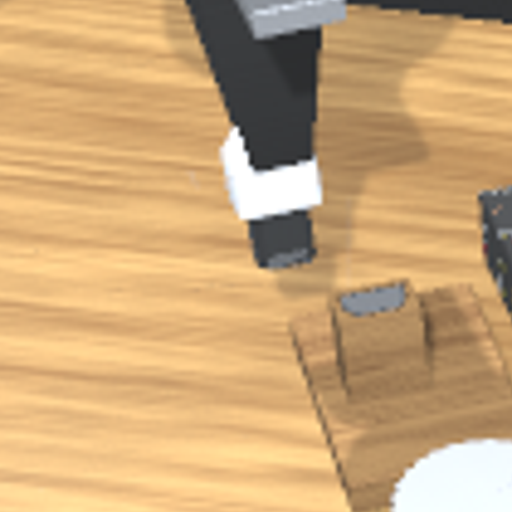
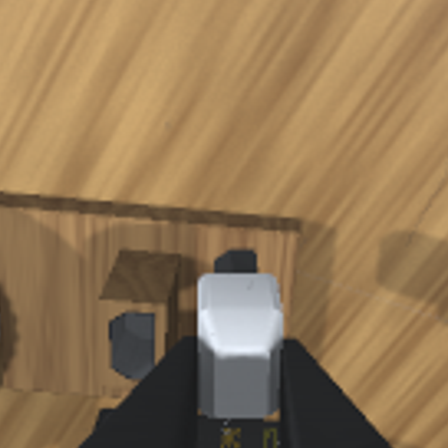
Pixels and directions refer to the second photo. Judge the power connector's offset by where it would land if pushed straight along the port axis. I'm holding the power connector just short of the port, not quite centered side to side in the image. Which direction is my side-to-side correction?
Leftward.
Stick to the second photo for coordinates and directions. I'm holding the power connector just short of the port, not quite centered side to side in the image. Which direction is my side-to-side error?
Rightward.
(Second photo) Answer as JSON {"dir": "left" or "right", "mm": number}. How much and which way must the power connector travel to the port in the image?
{"dir": "left", "mm": 15.7}
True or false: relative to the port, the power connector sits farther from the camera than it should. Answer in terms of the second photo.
False
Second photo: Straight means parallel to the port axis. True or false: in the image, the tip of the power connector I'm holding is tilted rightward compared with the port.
False
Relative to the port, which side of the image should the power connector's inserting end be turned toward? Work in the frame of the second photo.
Right
